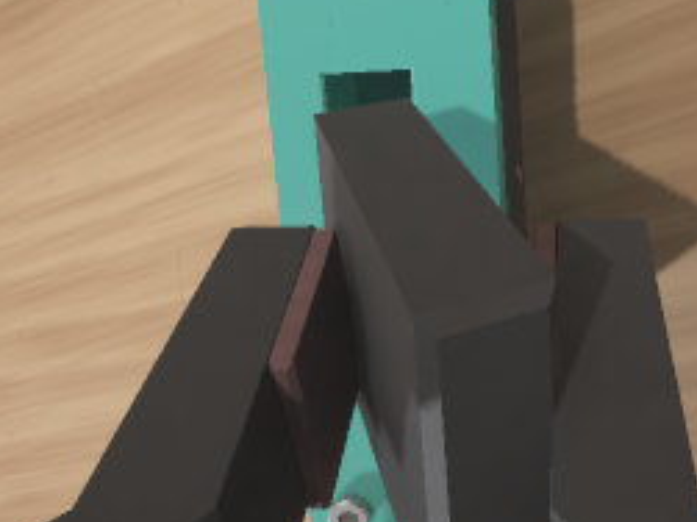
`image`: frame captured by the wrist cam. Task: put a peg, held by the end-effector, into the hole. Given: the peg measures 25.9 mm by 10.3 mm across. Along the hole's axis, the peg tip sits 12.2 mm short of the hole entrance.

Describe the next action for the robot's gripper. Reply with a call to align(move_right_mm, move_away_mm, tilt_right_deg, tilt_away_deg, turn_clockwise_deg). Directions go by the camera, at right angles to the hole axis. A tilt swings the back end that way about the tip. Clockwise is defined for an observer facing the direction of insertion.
align(-0.8, 1.1, -20, 7, 0)
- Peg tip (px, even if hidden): [368, 211]
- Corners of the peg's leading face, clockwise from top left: [324, 119], [396, 105], [410, 297], [342, 316]
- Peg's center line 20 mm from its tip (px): [415, 304]
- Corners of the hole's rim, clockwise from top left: [323, 74], [410, 70], [424, 266], [340, 271]
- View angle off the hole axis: 25°
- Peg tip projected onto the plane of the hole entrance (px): [383, 166]
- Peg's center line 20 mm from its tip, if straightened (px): [334, 314]
